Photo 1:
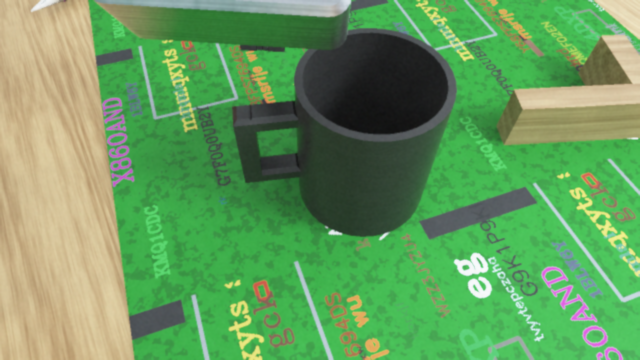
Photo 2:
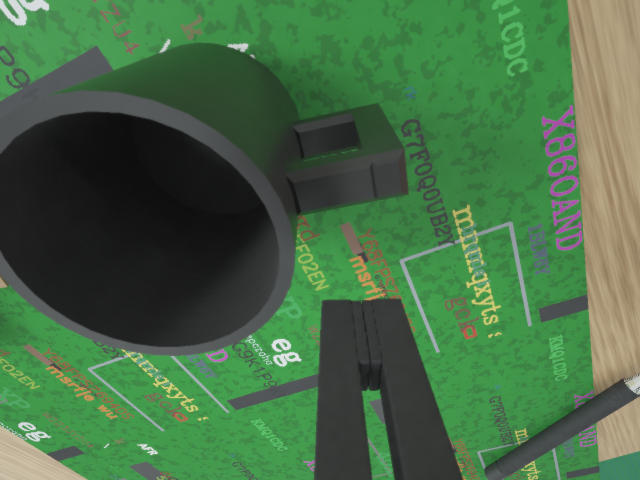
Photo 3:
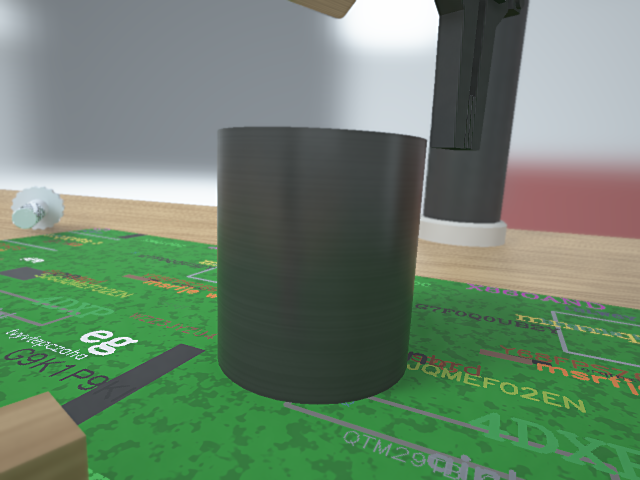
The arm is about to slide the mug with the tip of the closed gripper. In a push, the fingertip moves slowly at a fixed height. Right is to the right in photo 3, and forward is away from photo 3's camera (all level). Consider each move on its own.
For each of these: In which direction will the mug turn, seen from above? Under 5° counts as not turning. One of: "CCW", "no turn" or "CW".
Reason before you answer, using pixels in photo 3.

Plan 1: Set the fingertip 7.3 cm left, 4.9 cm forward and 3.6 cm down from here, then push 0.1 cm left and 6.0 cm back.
Center of mass: [326, 260]
Path: [274, 217] to [252, 238]
Looking along the push, its line passes 2.8 cm right of the center of mass.
Pushing on the right turns it counterclockwise.
Answer: CCW

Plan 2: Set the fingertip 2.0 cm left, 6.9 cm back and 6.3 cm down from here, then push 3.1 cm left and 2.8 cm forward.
Center of mass: [326, 260]
Path: [440, 403] to [314, 347]
Looking along the push, its line passes 2.3 cm left of the center of mass.
Pushing on the left turns it clockwise.
Answer: CW

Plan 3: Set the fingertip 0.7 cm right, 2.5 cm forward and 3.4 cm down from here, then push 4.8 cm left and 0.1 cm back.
Center of mass: [326, 260]
Path: [444, 227] to [339, 222]
Looking along the push, its line passes 3.7 cm right of the center of mass.
Pushing on the right turns it counterclockwise.
Answer: CCW
